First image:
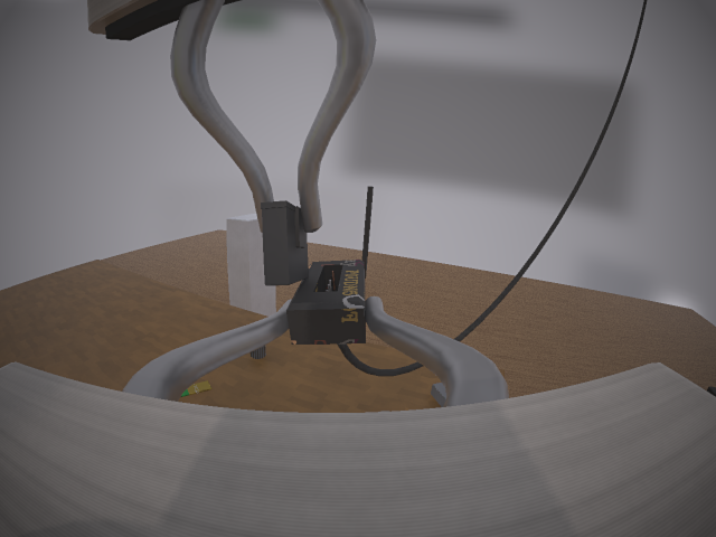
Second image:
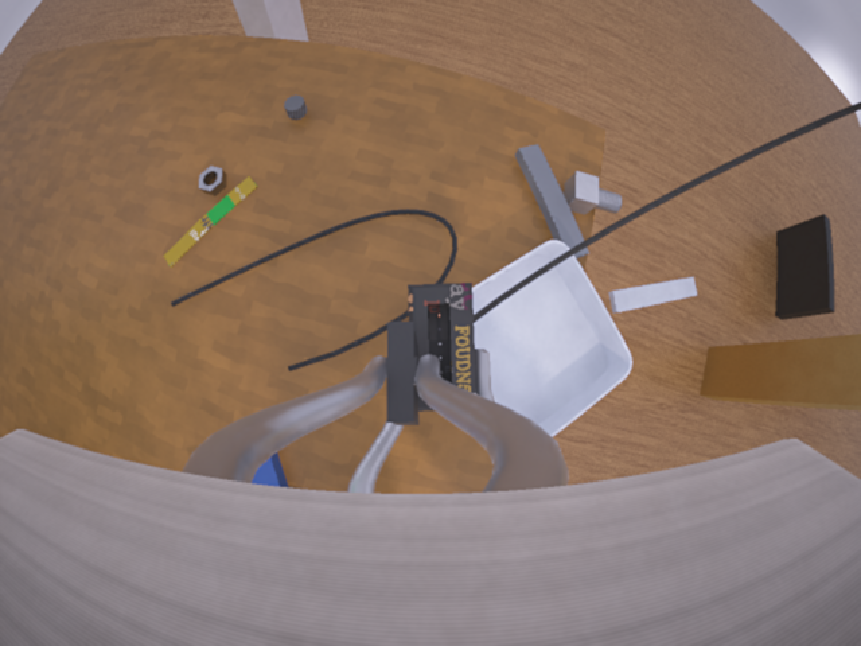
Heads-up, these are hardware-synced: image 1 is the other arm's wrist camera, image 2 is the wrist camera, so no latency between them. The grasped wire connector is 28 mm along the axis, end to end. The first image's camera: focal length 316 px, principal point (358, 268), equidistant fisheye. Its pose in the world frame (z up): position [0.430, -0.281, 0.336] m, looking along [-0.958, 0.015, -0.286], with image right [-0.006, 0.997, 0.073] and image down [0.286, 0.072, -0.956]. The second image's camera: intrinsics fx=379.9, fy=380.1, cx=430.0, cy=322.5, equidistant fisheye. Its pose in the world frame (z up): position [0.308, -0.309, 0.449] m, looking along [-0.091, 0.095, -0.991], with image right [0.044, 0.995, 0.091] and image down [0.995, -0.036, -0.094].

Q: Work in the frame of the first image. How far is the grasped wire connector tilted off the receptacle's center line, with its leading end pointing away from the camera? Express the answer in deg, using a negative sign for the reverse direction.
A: -15.2
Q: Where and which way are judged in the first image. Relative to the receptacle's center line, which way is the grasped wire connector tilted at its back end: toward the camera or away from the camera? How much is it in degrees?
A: Away, 15.2°
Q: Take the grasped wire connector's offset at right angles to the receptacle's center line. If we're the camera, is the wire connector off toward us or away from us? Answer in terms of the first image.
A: toward us
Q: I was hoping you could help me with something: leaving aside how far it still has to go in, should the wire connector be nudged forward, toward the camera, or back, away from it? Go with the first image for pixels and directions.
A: back
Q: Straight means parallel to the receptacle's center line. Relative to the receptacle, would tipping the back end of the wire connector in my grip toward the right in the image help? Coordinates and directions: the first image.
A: No
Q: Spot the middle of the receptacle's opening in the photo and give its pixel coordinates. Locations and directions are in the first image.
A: (329, 276)
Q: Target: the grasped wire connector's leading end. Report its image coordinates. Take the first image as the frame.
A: (289, 281)
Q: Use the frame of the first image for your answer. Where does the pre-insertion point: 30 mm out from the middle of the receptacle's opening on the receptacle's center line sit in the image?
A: (324, 206)
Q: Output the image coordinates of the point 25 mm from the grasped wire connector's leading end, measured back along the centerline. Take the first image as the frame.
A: (286, 215)
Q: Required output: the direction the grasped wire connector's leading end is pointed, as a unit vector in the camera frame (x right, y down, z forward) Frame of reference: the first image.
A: [0.04, 1.00, 0.04]
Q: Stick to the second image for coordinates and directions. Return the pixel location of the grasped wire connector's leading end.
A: (407, 384)
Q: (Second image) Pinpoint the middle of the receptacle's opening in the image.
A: (440, 343)
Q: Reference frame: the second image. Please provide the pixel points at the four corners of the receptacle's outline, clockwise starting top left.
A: (427, 303), (449, 302), (452, 384), (430, 384)
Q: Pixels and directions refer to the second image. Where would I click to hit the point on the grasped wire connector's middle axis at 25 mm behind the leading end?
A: (401, 372)
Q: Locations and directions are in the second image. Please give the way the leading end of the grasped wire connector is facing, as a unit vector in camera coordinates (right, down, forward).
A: [0.04, 0.33, 0.94]
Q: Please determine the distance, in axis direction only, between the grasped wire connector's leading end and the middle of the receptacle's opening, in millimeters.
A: 4 mm
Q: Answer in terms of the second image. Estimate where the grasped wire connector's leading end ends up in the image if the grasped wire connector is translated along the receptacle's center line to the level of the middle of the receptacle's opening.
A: (408, 383)
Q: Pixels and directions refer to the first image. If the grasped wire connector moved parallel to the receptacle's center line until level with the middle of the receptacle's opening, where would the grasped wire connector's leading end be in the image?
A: (291, 292)
